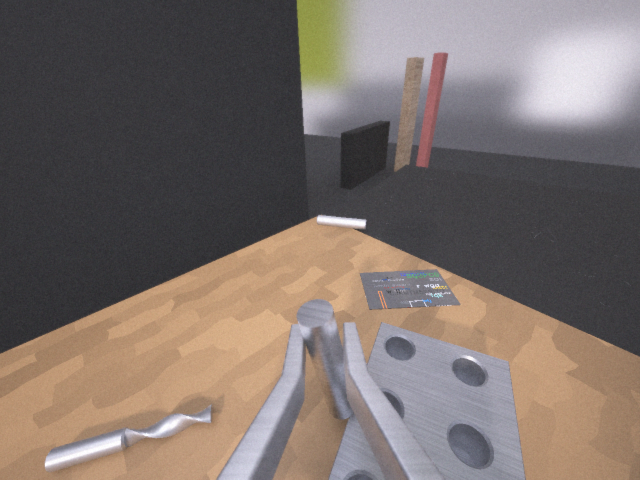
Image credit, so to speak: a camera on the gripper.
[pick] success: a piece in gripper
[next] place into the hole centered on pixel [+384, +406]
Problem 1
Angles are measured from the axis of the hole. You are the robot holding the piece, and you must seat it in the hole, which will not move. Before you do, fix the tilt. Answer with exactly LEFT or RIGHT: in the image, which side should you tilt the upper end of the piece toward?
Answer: RIGHT

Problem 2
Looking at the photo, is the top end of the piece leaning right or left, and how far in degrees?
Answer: Left, 9°

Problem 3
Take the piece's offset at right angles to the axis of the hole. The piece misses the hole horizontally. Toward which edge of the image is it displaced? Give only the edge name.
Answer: left

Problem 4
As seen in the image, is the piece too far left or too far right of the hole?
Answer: Too far left
